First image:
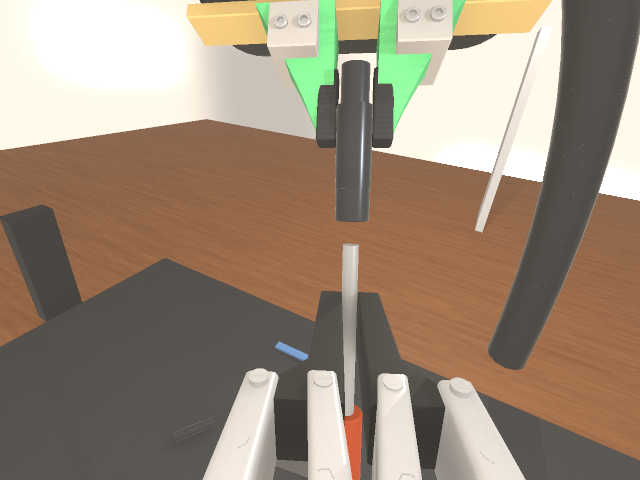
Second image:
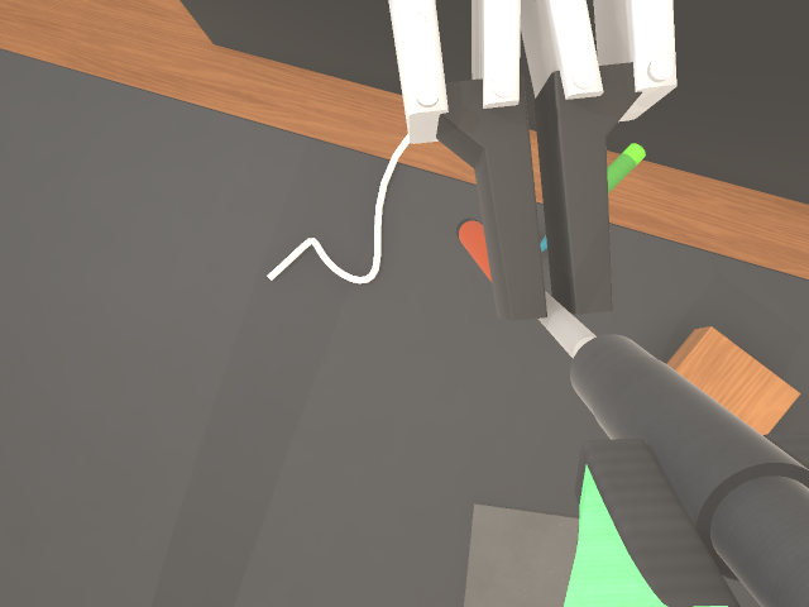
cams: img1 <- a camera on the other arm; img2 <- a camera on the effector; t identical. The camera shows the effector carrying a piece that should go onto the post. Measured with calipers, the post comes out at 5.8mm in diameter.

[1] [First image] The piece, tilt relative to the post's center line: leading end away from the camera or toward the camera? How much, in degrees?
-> 0 degrees
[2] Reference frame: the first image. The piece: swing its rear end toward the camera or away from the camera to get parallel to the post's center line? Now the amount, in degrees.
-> 0 degrees
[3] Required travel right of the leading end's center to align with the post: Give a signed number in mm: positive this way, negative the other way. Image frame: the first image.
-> 0
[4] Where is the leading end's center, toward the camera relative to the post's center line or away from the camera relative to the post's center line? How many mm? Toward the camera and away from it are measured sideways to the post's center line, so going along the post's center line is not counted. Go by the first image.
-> 0 mm
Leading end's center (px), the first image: [351, 220]
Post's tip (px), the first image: [350, 244]
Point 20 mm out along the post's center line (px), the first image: [352, 189]
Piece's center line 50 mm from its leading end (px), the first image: [355, 76]
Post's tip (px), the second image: [589, 352]
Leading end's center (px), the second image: [607, 369]
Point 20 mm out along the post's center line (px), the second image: [636, 399]
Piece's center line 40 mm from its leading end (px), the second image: [764, 524]
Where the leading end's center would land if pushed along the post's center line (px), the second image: [589, 351]
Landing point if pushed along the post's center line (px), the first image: [351, 244]
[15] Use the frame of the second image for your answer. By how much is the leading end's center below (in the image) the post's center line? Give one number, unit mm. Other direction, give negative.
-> 0
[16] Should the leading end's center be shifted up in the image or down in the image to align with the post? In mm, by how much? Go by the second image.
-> 0 mm
